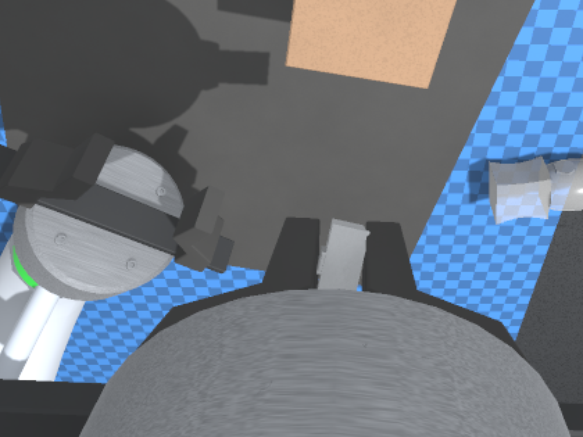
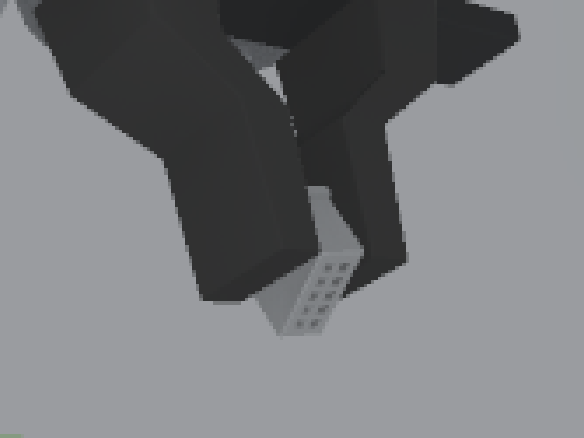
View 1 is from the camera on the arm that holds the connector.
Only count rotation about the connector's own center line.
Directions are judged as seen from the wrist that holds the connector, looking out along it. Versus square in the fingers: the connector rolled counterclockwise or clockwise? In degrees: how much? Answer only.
Clockwise, 10.1°
